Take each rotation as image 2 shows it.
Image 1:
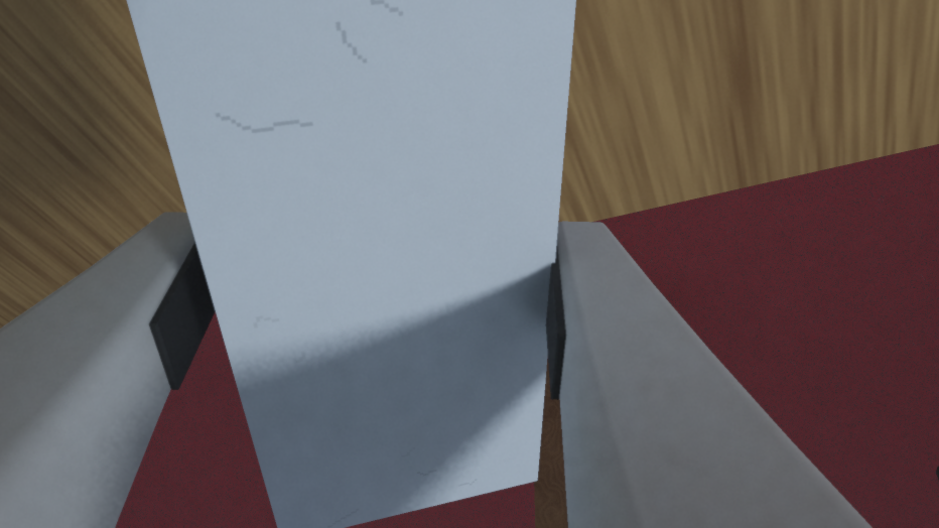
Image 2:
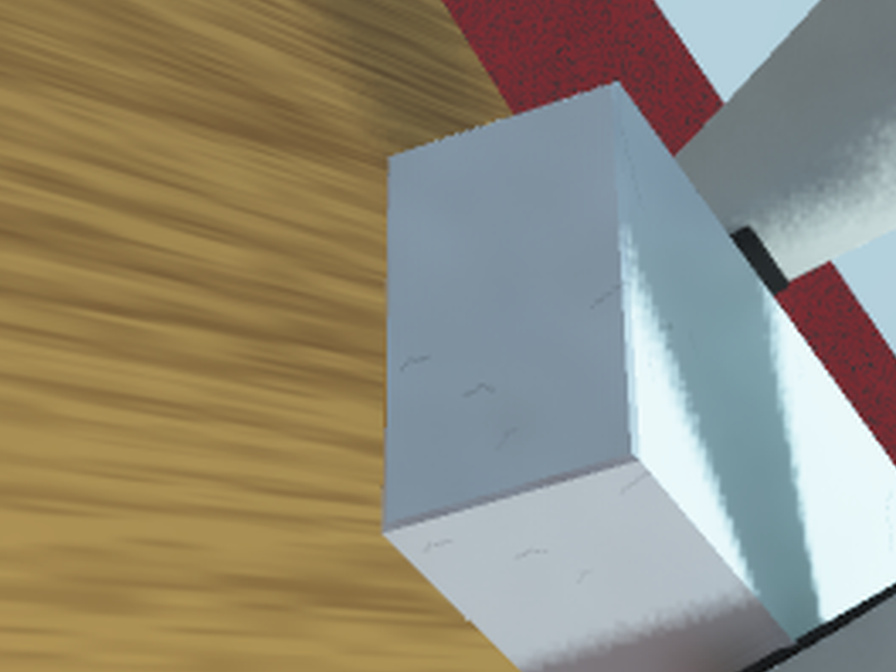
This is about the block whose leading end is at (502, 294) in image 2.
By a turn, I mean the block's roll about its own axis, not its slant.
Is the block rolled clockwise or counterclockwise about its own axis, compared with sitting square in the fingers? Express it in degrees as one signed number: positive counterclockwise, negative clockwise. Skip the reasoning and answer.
-17
